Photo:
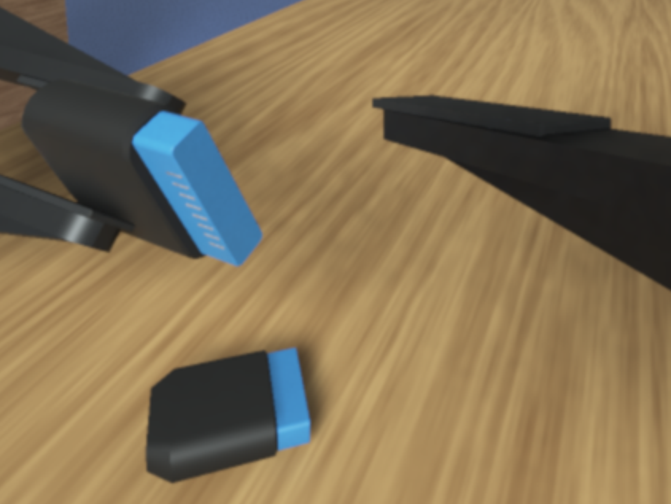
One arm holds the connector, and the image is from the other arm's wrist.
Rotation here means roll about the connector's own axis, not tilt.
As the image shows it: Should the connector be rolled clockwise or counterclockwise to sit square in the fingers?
counterclockwise
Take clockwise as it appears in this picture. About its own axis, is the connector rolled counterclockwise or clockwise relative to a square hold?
clockwise
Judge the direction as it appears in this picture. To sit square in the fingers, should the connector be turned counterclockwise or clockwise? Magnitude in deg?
counterclockwise, 25°
